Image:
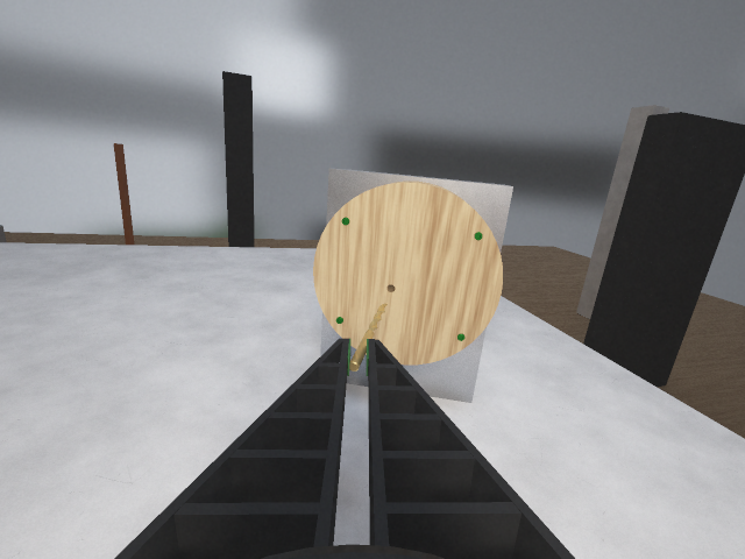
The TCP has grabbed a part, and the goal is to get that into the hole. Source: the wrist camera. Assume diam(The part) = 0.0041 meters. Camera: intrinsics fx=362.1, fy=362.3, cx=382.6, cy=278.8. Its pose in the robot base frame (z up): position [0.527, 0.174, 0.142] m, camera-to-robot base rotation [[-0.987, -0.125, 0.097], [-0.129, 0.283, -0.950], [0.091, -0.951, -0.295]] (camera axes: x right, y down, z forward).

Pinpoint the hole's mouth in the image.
(390, 288)
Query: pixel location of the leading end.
(384, 305)
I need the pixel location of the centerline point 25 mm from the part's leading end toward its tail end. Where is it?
(374, 323)
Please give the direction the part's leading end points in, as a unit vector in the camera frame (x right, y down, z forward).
[0.18, -0.29, 0.94]
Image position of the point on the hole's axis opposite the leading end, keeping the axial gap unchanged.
(384, 307)
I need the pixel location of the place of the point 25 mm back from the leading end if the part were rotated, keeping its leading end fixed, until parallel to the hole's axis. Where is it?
(377, 323)
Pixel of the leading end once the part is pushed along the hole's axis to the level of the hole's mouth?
(390, 286)
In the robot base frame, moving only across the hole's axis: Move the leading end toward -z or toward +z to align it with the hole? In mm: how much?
1.2 mm -z
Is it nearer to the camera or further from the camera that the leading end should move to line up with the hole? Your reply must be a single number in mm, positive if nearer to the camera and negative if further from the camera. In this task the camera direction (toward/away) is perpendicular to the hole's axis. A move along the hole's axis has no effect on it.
-1.1
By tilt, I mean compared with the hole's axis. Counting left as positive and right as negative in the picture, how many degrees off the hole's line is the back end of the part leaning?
3°
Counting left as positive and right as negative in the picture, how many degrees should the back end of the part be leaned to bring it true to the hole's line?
-3°
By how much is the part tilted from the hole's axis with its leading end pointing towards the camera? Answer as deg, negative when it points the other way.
1
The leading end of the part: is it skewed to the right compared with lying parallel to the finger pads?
yes
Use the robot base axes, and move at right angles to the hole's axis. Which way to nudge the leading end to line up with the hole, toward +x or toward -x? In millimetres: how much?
0.2 mm -x
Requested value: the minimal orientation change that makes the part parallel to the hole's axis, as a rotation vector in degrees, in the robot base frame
[1, 0, 3]
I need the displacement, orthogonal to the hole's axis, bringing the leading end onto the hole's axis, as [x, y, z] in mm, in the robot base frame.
[-0.2, 0.0, -1.2]
